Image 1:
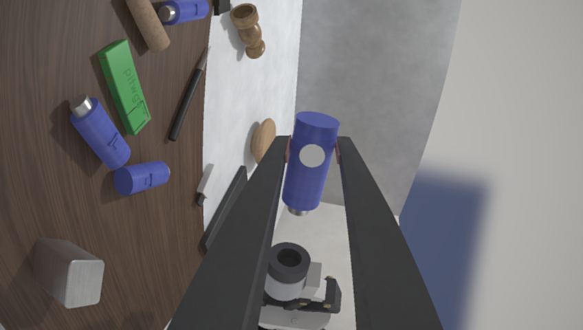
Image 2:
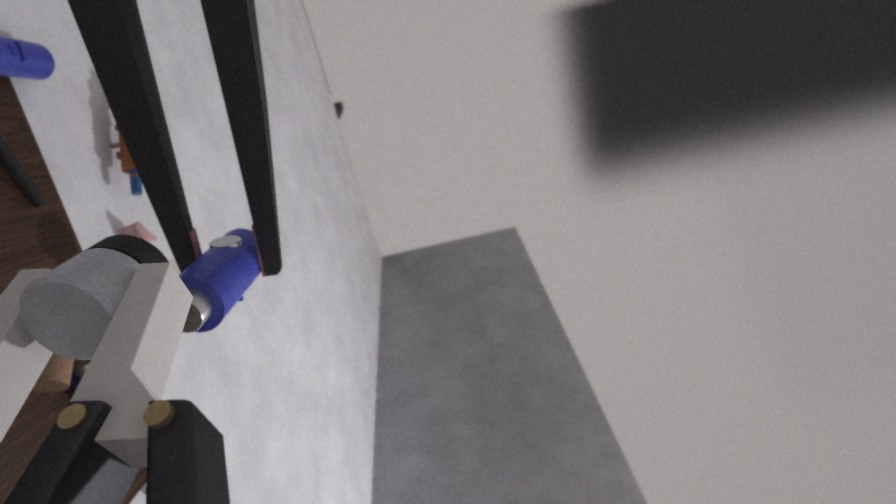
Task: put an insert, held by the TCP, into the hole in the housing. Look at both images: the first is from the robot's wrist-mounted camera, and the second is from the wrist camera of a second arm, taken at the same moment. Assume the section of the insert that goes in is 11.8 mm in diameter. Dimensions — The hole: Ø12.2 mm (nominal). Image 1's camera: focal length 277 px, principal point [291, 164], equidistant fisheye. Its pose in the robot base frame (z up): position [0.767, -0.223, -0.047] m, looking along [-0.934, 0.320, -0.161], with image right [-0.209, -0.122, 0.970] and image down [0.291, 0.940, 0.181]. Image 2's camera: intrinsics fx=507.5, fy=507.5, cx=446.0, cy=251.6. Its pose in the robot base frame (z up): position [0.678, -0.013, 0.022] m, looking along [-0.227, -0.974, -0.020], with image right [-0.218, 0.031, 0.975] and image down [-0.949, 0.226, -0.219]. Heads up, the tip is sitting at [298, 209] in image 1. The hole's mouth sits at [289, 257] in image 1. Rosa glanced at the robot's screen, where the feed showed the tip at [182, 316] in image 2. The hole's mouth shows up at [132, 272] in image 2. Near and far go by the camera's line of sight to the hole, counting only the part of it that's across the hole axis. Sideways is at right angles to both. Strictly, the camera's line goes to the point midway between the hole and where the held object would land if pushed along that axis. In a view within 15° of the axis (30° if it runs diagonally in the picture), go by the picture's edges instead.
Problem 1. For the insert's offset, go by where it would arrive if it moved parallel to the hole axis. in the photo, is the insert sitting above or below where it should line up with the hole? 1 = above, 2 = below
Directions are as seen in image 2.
2
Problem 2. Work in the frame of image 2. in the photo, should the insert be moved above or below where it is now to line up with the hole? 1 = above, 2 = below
1
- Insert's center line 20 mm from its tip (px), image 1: [305, 176]
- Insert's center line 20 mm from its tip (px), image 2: [212, 285]
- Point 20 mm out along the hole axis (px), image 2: [171, 243]
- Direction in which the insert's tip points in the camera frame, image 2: [-0.01, 0.39, -0.92]
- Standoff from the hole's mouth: 14 mm
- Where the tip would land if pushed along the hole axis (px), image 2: [158, 342]
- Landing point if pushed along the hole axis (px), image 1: [293, 229]
